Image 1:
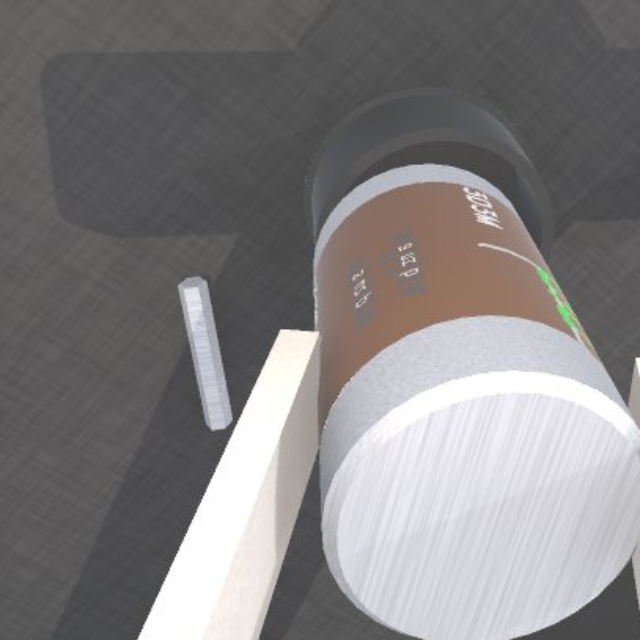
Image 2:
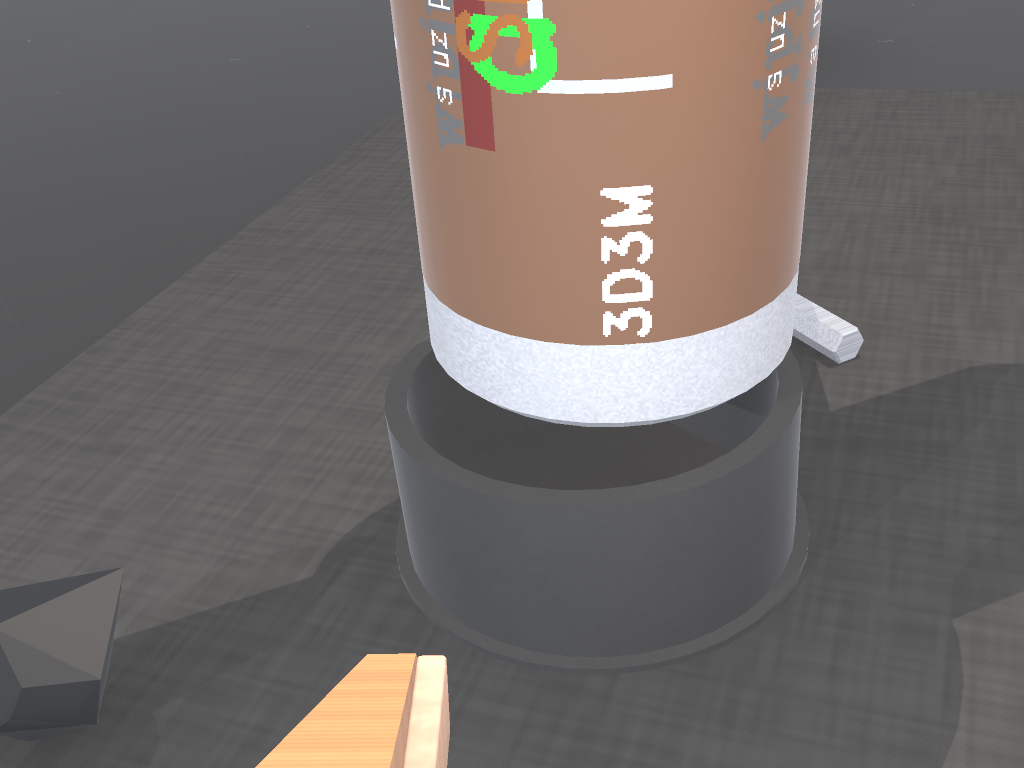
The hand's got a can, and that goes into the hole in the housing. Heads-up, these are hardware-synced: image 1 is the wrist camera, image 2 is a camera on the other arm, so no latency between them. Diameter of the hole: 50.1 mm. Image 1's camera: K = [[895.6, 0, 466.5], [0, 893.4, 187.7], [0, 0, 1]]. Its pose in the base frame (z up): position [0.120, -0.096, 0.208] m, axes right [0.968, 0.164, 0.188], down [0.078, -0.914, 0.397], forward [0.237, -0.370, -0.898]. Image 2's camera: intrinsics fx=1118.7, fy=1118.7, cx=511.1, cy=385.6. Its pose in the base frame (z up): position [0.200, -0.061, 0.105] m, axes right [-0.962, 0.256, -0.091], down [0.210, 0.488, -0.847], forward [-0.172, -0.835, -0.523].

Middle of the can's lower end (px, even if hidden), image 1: x=421, y=261
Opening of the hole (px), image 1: x=437, y=241
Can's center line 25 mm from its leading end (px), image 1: x=437, y=315
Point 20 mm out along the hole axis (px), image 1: x=452, y=284
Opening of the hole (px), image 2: x=589, y=378
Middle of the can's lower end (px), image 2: x=609, y=333
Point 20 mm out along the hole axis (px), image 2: x=581, y=243
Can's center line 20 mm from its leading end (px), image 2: x=607, y=197
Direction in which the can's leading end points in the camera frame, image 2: [0.06, 0.84, 0.54]
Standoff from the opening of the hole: 4.6 mm
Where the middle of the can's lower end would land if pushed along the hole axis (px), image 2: x=610, y=362
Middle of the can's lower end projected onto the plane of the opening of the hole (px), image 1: x=418, y=251
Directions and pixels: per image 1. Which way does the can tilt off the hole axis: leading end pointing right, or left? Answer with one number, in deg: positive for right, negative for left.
0
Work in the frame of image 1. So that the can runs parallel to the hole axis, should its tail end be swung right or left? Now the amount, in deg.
0°
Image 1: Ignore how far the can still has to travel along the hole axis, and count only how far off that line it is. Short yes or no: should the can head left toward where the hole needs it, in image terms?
No
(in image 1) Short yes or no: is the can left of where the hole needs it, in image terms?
Yes
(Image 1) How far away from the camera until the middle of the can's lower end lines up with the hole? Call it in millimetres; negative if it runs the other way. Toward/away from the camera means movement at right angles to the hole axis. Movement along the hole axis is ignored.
-0.9
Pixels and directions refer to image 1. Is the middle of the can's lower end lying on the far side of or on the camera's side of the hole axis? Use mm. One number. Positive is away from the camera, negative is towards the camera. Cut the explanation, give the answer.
0.9
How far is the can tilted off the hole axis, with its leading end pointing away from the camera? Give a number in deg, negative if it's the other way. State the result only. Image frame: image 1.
2
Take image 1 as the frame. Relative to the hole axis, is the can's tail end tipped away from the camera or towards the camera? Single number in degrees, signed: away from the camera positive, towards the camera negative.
-2
